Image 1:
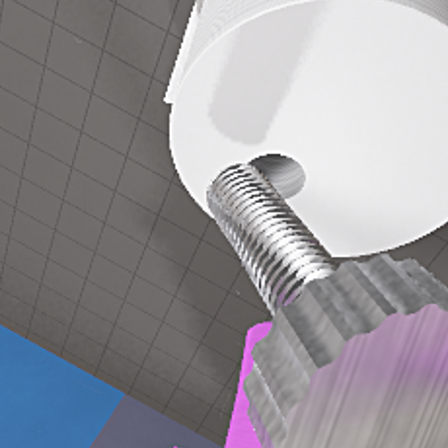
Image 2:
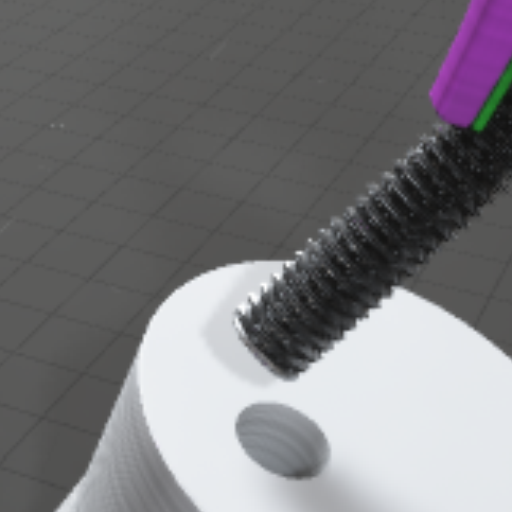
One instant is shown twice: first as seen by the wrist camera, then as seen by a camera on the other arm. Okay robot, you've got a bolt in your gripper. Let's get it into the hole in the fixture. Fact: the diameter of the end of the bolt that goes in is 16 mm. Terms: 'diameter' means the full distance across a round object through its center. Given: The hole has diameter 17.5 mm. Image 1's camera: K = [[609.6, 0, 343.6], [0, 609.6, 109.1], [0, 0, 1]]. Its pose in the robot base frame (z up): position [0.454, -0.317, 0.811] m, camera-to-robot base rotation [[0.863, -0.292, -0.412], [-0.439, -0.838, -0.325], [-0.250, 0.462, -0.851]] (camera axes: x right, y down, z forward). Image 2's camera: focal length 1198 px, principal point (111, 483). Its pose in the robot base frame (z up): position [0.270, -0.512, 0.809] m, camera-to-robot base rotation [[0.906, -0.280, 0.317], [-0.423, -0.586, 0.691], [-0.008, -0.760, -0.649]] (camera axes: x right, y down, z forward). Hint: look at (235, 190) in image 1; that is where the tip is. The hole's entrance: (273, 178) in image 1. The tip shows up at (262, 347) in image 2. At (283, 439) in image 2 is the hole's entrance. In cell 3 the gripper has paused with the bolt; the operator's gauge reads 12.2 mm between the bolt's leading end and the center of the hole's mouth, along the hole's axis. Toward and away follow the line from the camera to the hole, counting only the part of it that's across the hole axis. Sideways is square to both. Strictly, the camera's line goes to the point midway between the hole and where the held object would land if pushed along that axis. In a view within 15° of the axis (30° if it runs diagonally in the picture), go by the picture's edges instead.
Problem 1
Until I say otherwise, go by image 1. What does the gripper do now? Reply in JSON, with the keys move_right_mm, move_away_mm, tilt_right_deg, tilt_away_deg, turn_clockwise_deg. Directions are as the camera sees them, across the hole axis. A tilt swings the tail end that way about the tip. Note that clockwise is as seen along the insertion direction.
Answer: {"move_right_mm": 9.5, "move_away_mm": 5.8, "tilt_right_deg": -23, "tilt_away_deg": 17, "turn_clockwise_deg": 0}
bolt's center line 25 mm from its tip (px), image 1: (272, 242)
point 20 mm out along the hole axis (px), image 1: (270, 232)
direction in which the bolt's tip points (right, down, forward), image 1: [-0.46, -0.34, 0.82]
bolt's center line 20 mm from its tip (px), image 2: (353, 265)
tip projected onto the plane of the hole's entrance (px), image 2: (236, 397)
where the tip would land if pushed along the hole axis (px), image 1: (240, 159)
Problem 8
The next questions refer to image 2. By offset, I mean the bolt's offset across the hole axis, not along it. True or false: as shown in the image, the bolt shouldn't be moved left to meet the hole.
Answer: True
